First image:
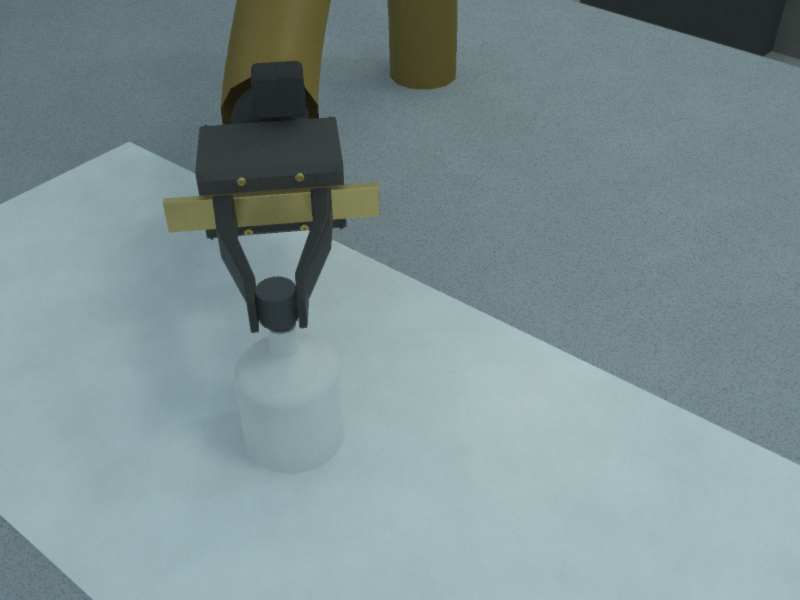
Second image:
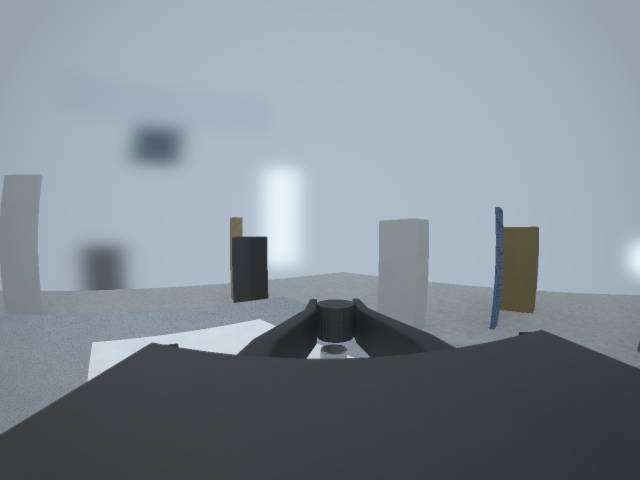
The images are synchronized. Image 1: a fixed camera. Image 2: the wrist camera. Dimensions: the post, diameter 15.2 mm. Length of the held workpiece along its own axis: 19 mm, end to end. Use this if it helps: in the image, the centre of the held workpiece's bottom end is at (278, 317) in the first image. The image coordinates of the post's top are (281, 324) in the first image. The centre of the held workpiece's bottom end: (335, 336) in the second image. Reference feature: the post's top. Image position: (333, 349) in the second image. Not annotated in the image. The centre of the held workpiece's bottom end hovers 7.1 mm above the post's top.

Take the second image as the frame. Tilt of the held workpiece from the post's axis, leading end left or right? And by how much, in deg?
0 degrees
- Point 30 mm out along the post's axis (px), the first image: (276, 280)
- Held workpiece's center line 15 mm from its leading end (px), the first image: (276, 295)
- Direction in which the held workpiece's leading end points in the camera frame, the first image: [0.01, 0.77, 0.64]
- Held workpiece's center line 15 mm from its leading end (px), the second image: (335, 311)
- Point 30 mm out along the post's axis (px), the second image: (334, 298)
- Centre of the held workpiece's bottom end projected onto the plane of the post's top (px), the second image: (335, 347)
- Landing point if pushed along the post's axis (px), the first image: (280, 327)
